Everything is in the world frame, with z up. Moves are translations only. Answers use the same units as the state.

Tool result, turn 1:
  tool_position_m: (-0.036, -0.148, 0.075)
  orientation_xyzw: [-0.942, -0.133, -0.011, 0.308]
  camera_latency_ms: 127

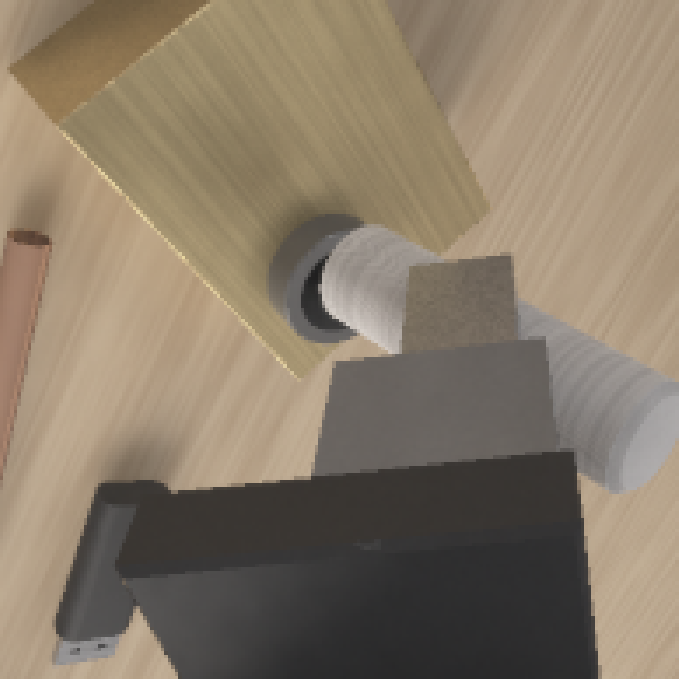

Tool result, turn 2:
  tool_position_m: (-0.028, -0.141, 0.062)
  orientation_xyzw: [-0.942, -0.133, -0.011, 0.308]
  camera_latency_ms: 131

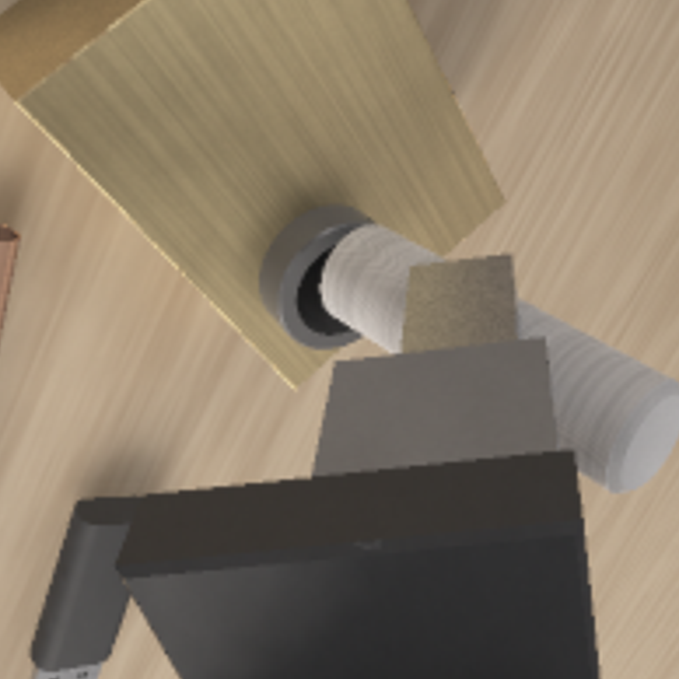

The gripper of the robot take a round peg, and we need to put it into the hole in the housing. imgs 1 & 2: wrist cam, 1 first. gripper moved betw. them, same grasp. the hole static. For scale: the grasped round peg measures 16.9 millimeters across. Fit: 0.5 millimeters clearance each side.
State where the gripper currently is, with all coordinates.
(-0.028, -0.141, 0.062)
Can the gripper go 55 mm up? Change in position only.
(0.000, 0.000, 0.055)
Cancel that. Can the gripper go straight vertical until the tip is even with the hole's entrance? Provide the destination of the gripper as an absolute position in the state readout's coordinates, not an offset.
(-0.028, -0.141, 0.061)
